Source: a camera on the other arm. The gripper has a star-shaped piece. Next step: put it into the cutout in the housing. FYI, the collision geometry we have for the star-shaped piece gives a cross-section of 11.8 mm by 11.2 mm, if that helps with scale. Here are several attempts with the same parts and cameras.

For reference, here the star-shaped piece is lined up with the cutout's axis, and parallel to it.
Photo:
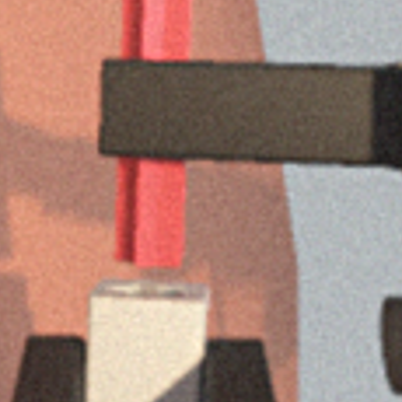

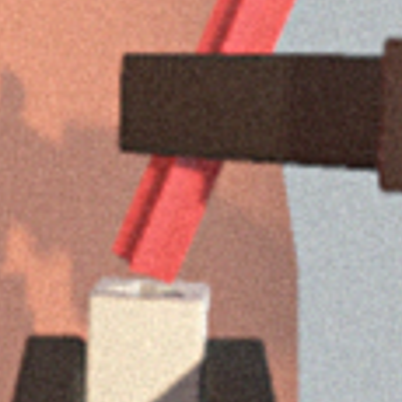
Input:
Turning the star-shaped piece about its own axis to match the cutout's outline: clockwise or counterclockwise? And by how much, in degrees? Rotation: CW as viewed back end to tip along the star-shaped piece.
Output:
2 degrees counterclockwise

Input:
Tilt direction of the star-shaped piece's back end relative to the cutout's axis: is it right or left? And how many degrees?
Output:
21 degrees right
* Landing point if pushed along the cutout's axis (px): (144, 294)

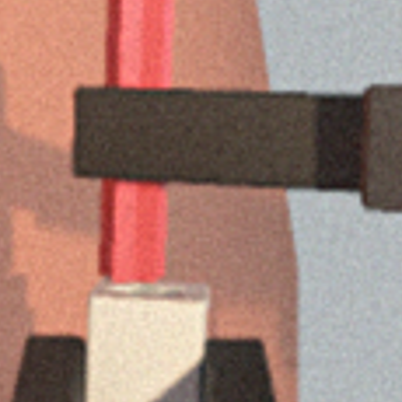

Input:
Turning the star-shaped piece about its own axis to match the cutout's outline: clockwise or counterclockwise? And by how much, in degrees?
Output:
7 degrees counterclockwise

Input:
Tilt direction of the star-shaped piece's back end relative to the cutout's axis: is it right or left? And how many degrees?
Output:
0 degrees
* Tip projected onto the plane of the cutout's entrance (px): (131, 279)

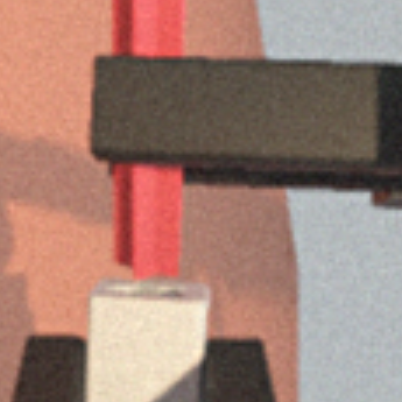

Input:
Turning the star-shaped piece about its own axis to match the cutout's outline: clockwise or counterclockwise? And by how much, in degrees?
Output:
1 degree clockwise

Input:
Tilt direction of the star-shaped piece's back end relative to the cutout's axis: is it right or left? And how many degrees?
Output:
1 degree left
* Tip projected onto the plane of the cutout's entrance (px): (149, 284)

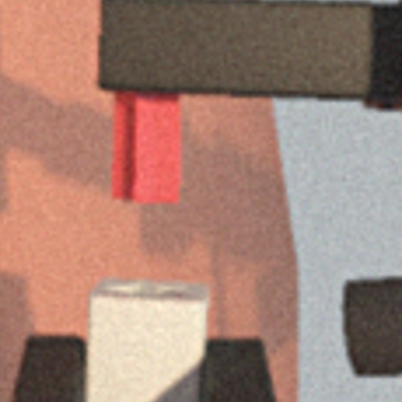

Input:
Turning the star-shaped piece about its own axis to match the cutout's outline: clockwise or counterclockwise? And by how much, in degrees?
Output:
2 degrees clockwise

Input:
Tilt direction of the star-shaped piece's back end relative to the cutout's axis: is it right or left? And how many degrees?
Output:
1 degree left
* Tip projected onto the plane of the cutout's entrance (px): (145, 287)
